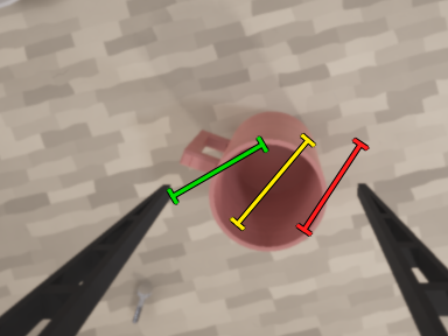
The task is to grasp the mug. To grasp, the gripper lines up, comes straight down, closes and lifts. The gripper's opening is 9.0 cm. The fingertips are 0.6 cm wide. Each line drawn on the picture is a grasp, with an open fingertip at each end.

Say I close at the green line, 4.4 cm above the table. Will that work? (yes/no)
yes
